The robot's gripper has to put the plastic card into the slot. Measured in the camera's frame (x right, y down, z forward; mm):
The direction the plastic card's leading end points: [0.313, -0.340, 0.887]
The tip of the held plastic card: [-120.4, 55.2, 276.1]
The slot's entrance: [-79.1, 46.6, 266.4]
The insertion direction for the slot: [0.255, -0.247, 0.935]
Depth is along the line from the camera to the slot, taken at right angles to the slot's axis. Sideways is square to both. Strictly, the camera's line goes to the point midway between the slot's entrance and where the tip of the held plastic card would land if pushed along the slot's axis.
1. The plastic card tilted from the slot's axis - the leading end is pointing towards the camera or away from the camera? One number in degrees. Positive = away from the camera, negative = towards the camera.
-6

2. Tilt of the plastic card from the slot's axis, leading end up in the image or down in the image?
Up

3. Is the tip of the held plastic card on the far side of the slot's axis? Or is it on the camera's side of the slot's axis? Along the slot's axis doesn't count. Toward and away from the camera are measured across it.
Far side
